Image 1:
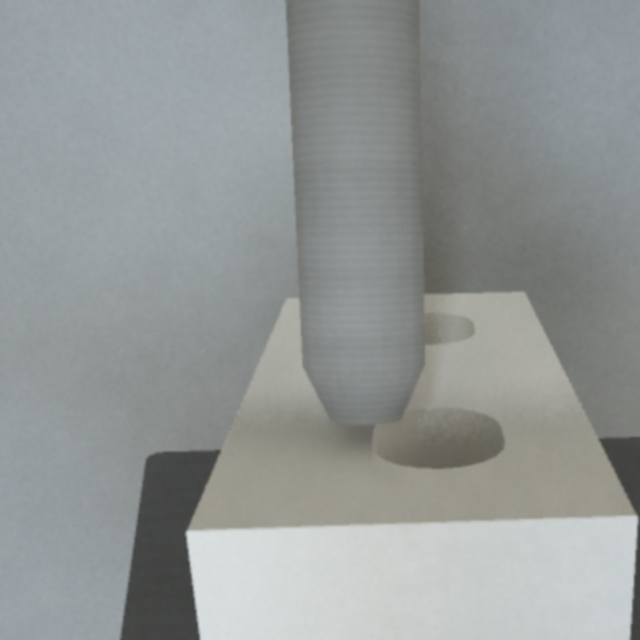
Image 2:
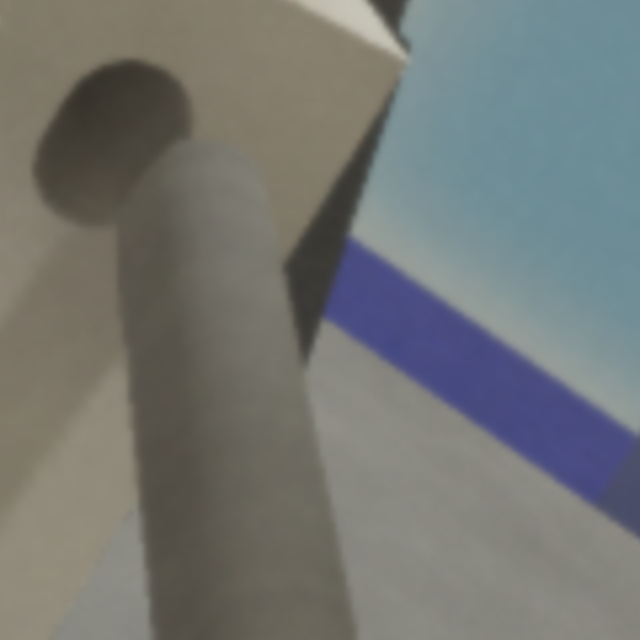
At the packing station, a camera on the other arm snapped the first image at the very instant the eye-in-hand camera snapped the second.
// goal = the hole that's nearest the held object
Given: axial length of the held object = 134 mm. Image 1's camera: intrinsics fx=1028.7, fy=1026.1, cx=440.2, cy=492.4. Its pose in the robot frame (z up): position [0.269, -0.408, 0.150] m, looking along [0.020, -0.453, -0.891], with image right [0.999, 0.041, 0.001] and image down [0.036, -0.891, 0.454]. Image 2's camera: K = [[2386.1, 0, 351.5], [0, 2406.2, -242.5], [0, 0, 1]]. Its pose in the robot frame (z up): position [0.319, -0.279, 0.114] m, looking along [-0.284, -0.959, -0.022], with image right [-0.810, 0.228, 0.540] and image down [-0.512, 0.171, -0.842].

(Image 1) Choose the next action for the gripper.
Tilt the held object's back end 9.6° nearer to the camera, pivoting on its leading end. Move the held object 5.3 mm to the right. Then push it straight in.
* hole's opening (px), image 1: (438, 435)
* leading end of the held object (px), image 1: (366, 416)
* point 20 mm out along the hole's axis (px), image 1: (432, 160)
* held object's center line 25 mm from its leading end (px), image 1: (355, 55)
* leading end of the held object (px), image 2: (185, 181)
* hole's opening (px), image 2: (113, 145)
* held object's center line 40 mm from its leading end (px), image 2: (244, 574)
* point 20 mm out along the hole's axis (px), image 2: (162, 272)
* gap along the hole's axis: 1.9 mm
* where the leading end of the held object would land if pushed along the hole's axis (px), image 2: (180, 170)
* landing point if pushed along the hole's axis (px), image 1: (367, 440)
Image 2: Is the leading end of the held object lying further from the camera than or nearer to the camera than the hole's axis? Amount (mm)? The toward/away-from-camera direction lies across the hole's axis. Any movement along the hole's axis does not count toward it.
further, 3.9 mm
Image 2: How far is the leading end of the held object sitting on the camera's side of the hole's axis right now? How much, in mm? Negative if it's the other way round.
-3.9
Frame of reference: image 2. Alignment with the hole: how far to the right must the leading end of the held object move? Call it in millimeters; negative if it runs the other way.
-3.6
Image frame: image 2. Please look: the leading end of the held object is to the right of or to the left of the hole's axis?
right
